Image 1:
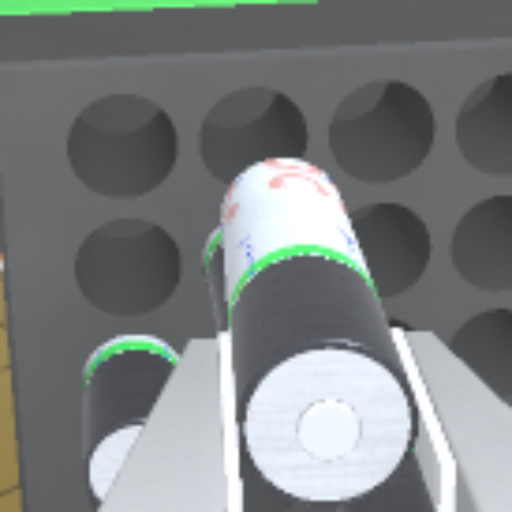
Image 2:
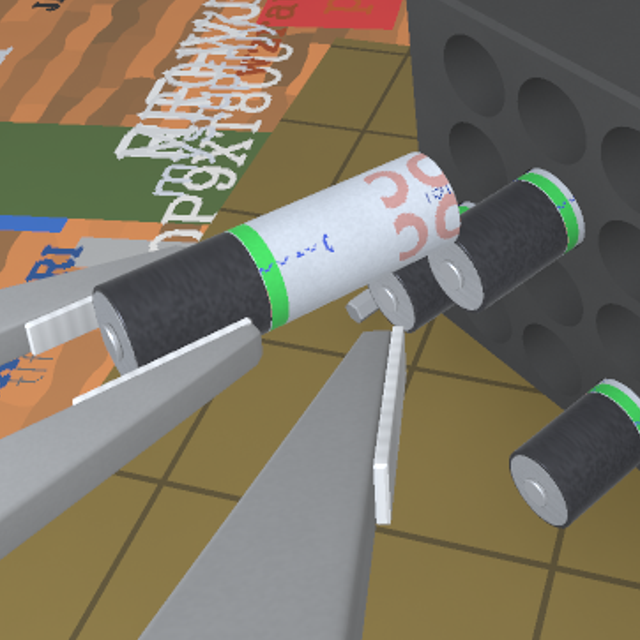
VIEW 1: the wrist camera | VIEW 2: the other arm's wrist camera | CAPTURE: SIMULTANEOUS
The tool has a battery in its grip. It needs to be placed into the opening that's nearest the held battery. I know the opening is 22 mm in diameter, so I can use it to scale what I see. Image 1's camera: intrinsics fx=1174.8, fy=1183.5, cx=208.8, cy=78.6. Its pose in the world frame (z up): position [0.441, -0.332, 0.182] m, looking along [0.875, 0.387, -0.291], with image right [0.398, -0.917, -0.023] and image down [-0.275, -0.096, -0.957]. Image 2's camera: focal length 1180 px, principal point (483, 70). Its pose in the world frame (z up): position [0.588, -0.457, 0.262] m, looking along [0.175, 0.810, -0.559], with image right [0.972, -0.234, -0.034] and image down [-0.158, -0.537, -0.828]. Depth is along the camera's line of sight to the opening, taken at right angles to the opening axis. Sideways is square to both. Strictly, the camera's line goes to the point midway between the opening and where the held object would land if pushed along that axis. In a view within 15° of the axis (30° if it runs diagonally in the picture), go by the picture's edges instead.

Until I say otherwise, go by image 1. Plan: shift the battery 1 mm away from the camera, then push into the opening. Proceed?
Not yet. That move goes the wrong way. Tilt the battery's tail end 3° right and 5° away from the camera, pivoting on its tip. Move the battery 1 mm towards the camera. Then slide it straight in.
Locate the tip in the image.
(282, 216)
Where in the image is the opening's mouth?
(253, 139)
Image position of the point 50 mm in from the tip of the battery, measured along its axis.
(310, 347)
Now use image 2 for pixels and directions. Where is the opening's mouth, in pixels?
(551, 121)
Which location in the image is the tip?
(431, 197)
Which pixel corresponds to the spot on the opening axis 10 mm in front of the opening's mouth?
(519, 140)
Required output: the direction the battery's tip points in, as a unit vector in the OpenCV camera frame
[0.79, -0.31, 0.53]
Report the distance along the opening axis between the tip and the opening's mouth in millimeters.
36 mm
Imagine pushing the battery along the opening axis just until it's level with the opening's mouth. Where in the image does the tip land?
(551, 125)
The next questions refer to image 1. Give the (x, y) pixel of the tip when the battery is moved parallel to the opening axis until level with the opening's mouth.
(254, 145)
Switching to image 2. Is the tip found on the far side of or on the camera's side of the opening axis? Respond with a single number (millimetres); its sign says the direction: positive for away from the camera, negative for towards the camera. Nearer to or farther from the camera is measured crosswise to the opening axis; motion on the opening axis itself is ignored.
1
